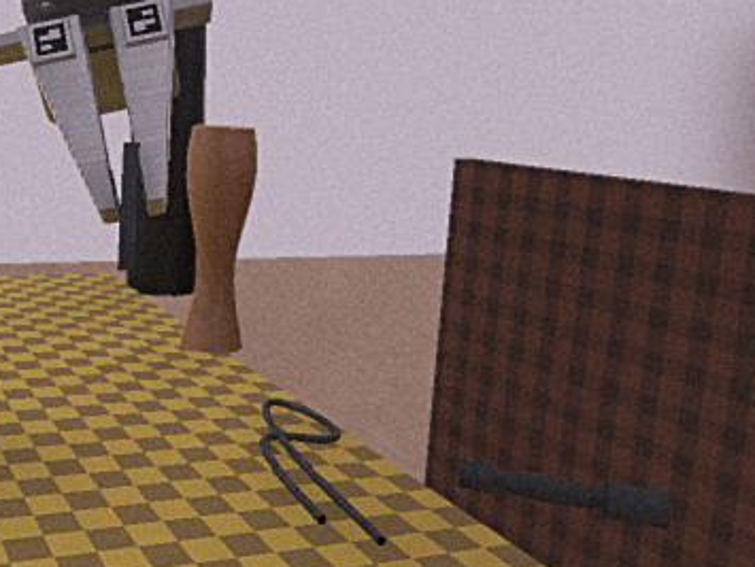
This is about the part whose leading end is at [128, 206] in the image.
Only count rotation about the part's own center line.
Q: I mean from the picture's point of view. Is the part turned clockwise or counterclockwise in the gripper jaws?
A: Clockwise
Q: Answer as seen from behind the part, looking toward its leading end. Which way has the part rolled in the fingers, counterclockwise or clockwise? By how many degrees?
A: Counterclockwise, 14°
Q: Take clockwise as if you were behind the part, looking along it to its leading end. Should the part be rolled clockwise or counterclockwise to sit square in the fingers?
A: Clockwise
